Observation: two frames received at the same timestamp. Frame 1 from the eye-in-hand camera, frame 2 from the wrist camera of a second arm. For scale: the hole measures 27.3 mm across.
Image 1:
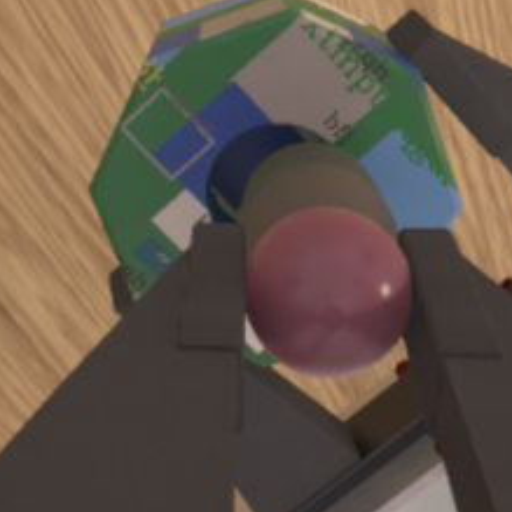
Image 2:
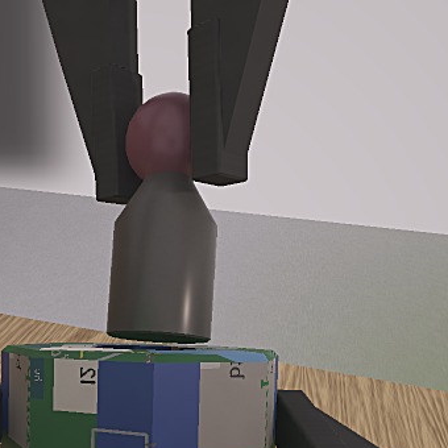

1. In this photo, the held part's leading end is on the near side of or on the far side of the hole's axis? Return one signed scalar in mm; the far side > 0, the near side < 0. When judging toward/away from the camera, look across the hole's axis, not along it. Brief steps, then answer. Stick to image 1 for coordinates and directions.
Image 1: leading end at x=310, y=210, hole at x=278, y=193
Image 2: leading end at x=157, y=338, hole at x=144, y=347
Let g be the gap along the axis, d the offset away from image 1's camera, and s the offset to the right in image 1
s ≈ 5.3 mm
In image 1 it looks 3.7 mm out along the axis: 0.32 g + 0.95 d - 0.04 s = 3.7
In image 2 it looks 2.3 mm out along the axis: 1.0 g - 0.04 d - 0.02 s = 2.3
Solving: g = 2.5 mm, d = 3.3 mm
Answer: 3.3
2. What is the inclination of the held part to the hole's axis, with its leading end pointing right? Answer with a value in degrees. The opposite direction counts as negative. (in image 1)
1
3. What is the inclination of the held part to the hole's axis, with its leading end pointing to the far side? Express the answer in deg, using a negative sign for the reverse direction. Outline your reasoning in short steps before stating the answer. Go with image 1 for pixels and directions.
If it were straight, the held part would be seen about 20° from end-on
It's seen about 13° from end-on
Its tail end leans 20 - 13 = 7° to the near side, so its leading end points to the far side
Answer: 7
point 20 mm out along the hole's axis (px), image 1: x=283, y=231
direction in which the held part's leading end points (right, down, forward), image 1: [0.05, -0.16, 0.99]
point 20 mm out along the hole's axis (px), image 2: x=146, y=269
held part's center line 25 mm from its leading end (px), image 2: x=164, y=238
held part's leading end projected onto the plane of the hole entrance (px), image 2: x=157, y=348
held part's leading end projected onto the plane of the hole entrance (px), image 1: x=309, y=205
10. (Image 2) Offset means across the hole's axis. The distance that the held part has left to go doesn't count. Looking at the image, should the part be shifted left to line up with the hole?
Yes
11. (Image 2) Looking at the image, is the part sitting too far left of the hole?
No
